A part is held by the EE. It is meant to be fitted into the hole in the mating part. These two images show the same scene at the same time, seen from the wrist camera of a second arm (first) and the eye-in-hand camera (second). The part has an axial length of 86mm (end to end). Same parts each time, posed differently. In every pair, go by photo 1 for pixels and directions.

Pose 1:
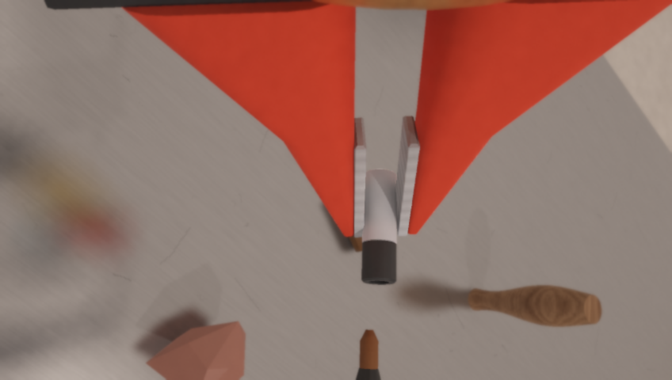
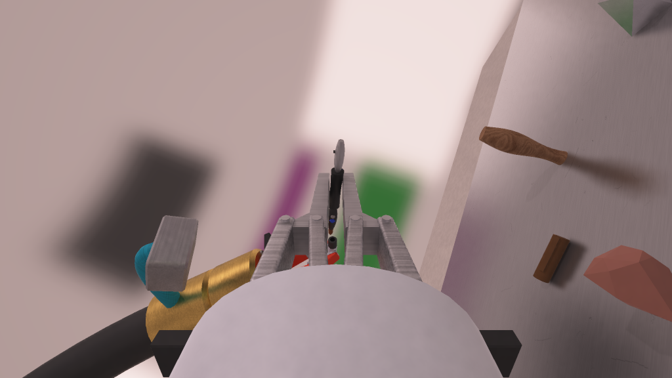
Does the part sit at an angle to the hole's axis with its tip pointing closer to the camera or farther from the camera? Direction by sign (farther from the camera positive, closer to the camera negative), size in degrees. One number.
-4
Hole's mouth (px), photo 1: (378, 282)
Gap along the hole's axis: 9.6 mm

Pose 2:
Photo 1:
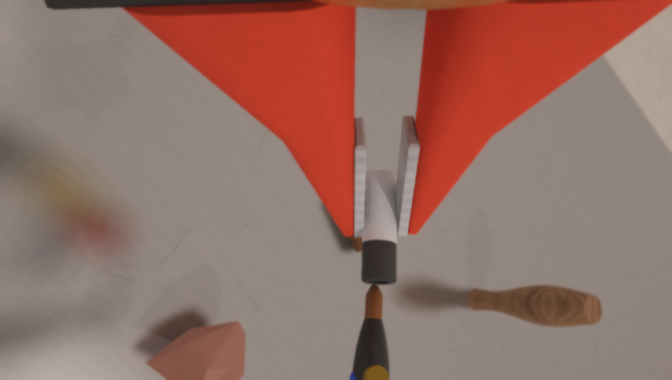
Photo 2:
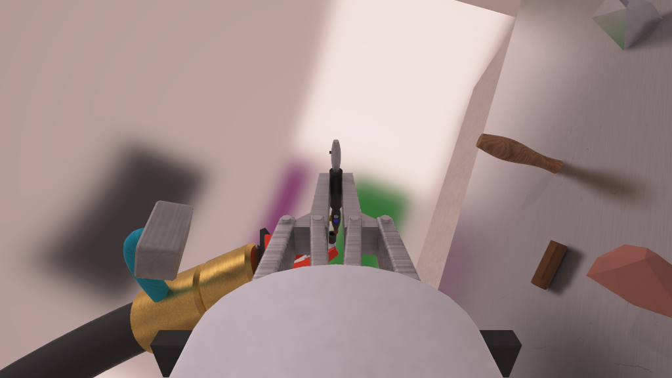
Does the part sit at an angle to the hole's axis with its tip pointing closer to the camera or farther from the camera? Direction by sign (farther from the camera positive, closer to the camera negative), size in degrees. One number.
4
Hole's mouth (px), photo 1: (378, 282)
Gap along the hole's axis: 0.2 mm

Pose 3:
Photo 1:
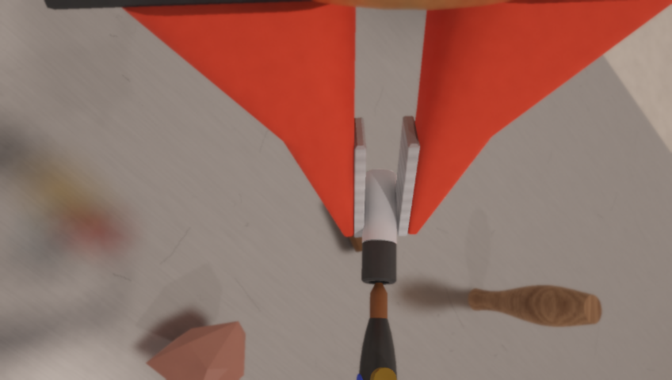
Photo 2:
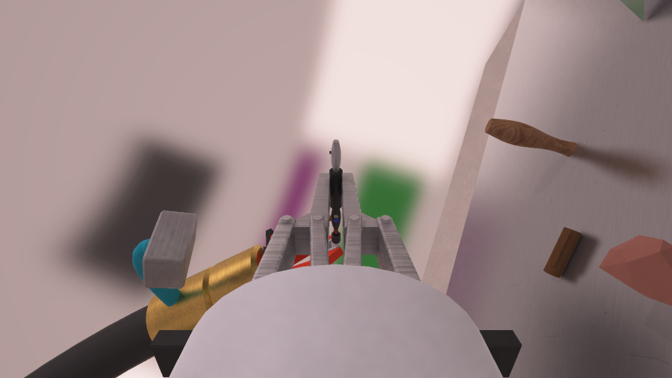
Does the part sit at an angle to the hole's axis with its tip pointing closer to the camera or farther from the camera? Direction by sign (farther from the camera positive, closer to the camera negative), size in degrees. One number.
0
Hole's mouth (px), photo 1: (378, 282)
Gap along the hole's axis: 0.1 mm

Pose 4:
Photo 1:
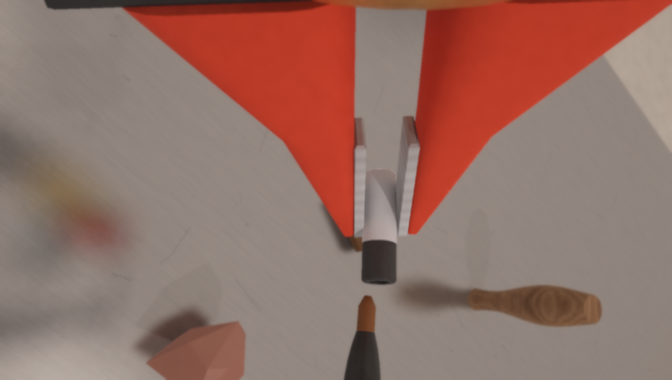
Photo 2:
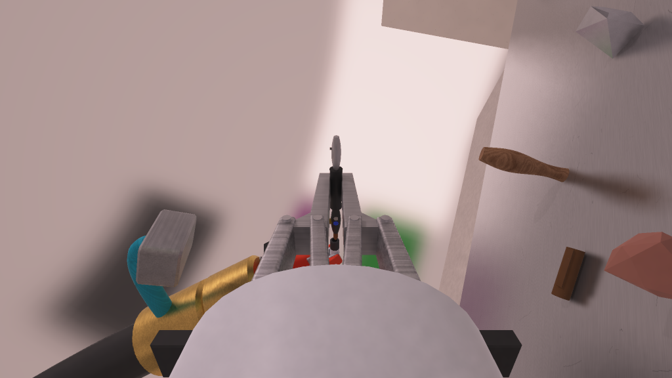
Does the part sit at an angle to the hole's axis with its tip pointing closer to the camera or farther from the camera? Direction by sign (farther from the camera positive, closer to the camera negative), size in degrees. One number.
0
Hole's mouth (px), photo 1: (378, 282)
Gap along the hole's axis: 2.8 mm

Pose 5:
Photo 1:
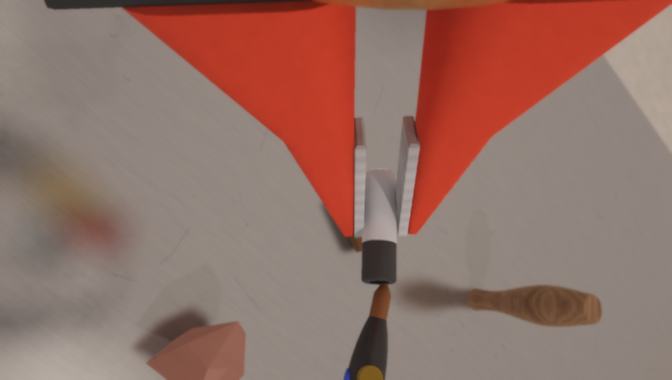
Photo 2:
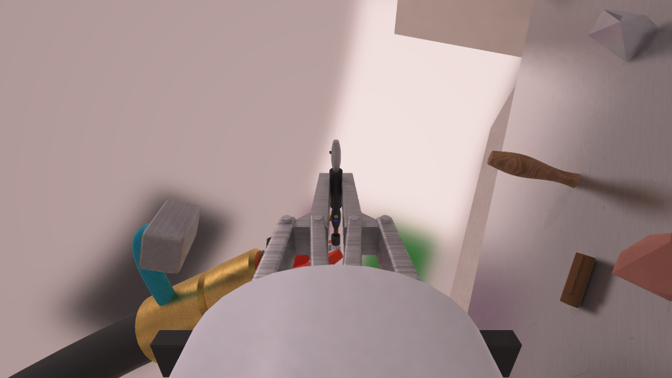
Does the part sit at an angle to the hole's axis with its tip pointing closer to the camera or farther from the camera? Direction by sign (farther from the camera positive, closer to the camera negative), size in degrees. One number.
3
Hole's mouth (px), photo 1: (378, 282)
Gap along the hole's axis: 0.3 mm

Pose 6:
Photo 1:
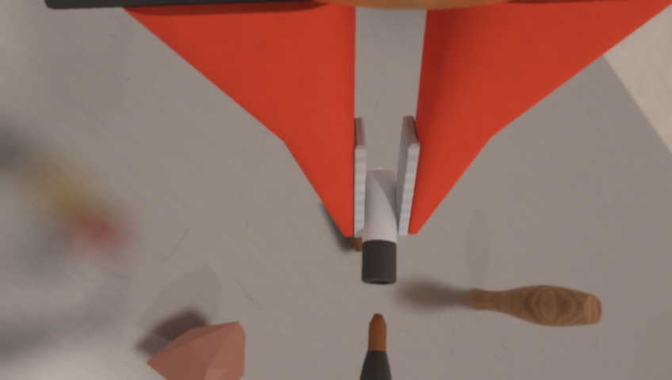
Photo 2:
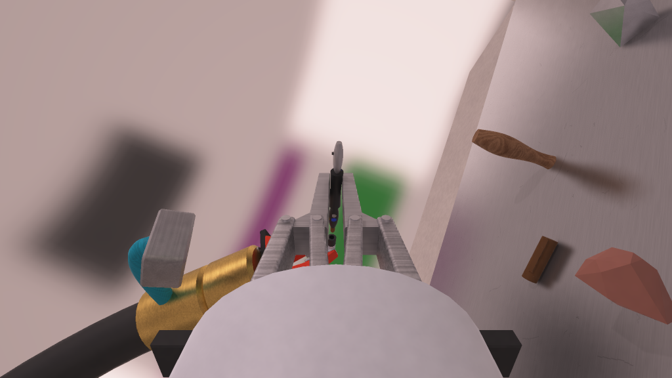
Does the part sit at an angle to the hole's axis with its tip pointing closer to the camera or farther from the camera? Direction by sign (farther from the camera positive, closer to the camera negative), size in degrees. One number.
1
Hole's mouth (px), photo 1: (378, 282)
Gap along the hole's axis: 6.3 mm
